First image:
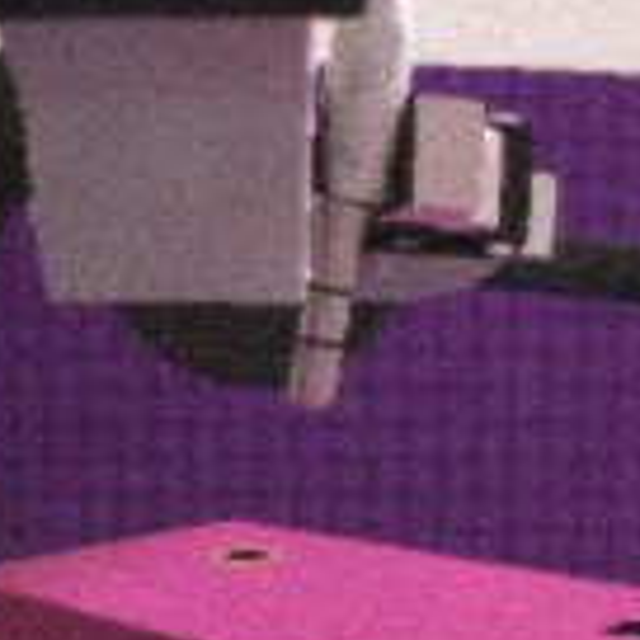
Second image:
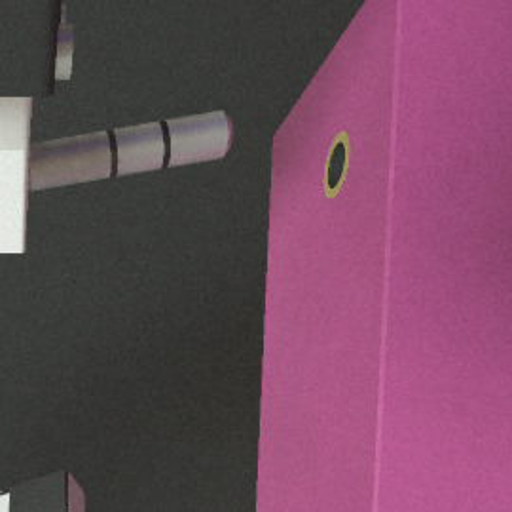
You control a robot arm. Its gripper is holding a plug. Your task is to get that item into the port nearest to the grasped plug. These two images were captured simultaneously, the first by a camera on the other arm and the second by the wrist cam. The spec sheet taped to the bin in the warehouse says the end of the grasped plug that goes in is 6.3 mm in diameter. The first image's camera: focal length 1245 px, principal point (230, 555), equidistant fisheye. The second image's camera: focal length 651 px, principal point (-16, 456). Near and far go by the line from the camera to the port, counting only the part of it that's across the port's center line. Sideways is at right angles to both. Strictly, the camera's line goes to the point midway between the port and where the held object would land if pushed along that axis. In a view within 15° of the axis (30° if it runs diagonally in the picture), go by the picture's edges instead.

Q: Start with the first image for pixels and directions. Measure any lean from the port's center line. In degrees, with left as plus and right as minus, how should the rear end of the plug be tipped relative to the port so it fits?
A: +10°
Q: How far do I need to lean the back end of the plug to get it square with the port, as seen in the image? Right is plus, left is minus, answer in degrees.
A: -10°
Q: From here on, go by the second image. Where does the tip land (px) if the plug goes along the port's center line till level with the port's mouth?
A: (372, 131)
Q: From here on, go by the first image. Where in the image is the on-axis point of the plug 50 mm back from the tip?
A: (369, 59)
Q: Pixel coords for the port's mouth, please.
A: (246, 555)
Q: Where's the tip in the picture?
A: (308, 405)
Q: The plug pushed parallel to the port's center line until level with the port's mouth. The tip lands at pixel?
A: (308, 542)
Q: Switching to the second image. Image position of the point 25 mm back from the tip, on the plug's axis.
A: (55, 163)
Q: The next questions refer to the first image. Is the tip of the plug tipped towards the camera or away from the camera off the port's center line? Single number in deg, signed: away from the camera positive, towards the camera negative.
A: 5
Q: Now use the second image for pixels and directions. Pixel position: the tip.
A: (227, 133)
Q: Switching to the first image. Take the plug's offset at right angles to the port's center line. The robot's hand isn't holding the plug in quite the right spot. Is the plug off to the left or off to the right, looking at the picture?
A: It's off to the right.
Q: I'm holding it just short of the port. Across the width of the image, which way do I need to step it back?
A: To the left.
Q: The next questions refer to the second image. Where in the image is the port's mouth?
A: (336, 165)
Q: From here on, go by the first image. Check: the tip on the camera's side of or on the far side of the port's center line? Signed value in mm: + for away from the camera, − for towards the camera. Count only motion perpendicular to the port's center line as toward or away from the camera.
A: 8.7
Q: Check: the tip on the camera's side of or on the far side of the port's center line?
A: far side
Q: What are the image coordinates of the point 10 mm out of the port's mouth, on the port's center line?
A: (245, 483)
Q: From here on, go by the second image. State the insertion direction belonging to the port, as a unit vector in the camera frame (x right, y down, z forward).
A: [0.99, 0.04, -0.12]
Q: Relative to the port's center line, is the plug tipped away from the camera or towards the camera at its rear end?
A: towards
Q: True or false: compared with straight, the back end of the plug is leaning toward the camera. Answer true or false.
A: true
